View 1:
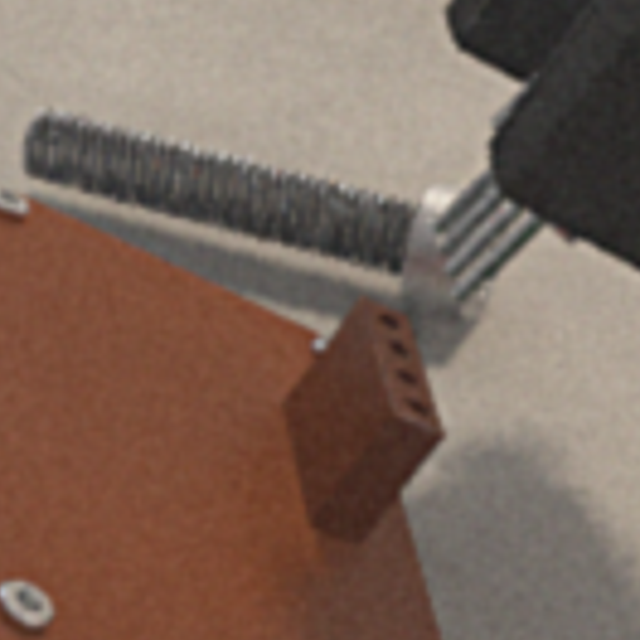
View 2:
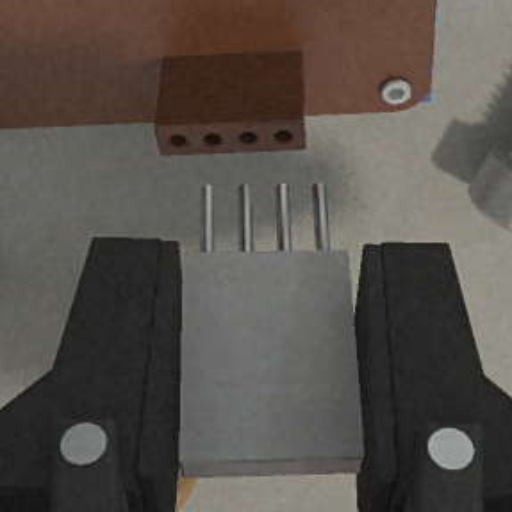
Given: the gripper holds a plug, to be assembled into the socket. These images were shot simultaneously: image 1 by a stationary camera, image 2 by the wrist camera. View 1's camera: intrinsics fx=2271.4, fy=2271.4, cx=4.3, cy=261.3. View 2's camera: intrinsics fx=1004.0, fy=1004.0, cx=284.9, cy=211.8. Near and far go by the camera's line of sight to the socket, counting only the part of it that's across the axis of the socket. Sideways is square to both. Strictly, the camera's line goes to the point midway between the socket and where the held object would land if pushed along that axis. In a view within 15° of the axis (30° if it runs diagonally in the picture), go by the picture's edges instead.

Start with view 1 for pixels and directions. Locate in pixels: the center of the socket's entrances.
(403, 361)
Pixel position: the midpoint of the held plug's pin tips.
(447, 262)
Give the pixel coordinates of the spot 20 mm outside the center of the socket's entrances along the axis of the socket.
(519, 207)
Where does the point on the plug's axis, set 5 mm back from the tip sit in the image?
(482, 227)
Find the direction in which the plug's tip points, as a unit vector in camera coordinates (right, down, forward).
[-0.63, 0.69, 0.36]
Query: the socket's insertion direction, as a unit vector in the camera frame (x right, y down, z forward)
[-0.48, 0.76, 0.44]
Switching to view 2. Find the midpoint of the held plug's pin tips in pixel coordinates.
(263, 187)
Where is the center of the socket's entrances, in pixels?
(230, 140)
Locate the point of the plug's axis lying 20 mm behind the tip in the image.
(267, 321)
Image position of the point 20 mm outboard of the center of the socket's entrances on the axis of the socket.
(224, 248)
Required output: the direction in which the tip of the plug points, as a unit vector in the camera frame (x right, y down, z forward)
[-0.04, -0.86, 0.51]
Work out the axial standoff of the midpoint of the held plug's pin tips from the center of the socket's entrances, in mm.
9.6
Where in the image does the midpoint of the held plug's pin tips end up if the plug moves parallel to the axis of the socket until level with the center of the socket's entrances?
(264, 138)
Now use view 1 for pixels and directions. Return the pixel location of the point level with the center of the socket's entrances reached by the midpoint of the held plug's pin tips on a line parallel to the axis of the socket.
(394, 334)
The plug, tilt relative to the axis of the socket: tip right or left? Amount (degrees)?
8° left
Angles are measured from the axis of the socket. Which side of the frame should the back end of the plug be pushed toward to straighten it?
Left
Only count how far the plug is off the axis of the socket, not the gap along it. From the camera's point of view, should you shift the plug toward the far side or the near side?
The near side
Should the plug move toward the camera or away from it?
toward
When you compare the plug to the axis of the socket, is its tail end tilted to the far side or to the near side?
far side
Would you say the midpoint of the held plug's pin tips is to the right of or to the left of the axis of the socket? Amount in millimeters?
2.4 mm left
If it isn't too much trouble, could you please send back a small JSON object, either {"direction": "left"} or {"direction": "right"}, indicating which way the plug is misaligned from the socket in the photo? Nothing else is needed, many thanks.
{"direction": "left"}
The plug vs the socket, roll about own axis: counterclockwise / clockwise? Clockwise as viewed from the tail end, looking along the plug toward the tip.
clockwise
